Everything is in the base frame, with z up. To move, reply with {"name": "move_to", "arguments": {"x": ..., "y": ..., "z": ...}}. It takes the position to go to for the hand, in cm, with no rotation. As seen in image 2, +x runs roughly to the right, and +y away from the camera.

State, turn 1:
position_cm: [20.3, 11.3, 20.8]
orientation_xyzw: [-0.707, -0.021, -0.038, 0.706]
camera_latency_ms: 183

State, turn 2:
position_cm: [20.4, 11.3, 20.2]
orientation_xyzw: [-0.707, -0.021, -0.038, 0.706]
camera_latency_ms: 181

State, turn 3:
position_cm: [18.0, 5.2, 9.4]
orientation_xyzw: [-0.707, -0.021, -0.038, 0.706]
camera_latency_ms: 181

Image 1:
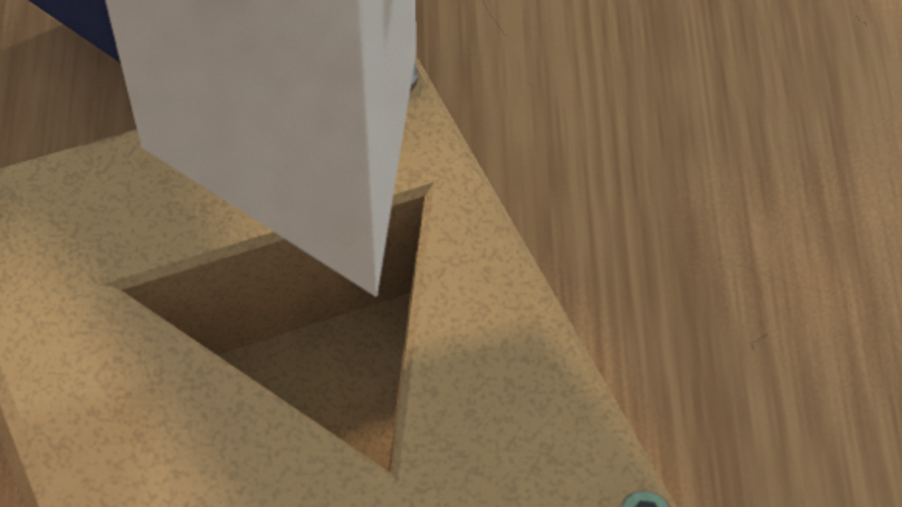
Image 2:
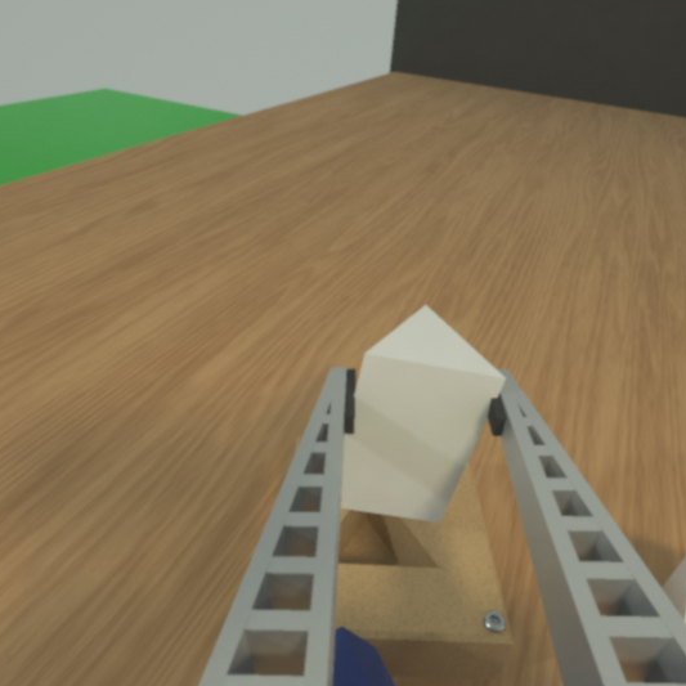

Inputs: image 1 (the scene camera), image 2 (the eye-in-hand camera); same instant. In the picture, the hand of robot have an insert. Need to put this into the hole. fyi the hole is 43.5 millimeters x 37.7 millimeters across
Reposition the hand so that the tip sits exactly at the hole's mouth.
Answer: {"name": "move_to", "arguments": {"x": 18.0, "y": 5.5, "z": 6.8}}
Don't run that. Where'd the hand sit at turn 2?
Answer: [20.4, 11.3, 20.2]
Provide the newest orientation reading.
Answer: [-0.707, -0.021, -0.038, 0.706]
